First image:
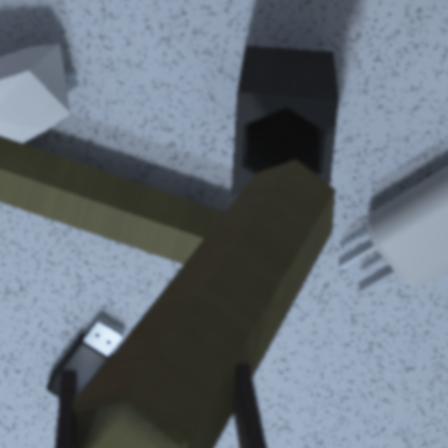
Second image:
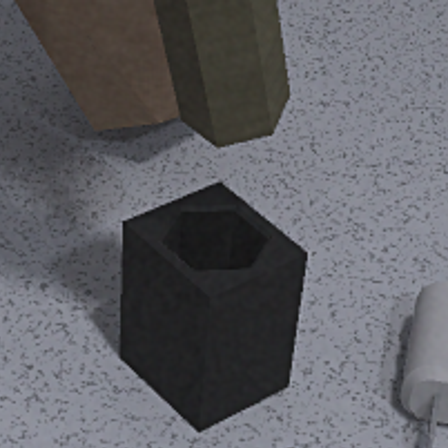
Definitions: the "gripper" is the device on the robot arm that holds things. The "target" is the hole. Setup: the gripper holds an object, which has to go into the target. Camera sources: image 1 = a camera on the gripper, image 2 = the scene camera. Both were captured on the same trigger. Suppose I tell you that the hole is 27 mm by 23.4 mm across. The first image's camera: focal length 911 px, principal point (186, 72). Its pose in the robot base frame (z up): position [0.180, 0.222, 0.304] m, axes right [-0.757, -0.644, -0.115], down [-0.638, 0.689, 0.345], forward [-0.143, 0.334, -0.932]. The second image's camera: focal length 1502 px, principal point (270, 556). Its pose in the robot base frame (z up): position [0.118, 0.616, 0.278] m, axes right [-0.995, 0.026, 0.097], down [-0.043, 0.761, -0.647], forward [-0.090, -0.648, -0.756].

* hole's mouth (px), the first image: (283, 148)
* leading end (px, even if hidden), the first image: (295, 200)
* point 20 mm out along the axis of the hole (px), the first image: (282, 177)
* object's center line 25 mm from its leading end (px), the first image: (266, 244)
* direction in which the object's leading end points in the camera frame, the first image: [0.39, -0.32, 0.86]
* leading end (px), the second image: (236, 111)
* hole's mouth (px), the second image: (215, 237)
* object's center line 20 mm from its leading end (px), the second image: (223, 43)
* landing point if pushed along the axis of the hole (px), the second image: (225, 231)
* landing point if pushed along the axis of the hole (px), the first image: (295, 148)

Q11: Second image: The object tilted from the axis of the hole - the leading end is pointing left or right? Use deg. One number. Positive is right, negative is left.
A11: 12.0

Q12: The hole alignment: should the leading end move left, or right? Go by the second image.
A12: left

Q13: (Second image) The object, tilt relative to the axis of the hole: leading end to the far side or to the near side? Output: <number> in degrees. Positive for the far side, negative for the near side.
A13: 11.5

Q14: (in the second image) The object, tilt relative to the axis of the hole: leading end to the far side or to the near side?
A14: far side

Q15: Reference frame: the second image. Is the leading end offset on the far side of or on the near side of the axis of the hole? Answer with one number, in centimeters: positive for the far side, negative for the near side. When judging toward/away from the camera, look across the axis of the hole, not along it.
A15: 0.28

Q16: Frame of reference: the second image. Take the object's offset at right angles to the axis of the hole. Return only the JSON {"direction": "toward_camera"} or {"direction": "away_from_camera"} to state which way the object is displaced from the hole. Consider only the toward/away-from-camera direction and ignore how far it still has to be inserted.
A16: {"direction": "away_from_camera"}

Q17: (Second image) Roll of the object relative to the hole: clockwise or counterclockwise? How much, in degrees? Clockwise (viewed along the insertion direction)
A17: 1.3° counterclockwise

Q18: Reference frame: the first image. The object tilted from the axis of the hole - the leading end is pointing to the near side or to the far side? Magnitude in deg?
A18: 0.5° to the far side
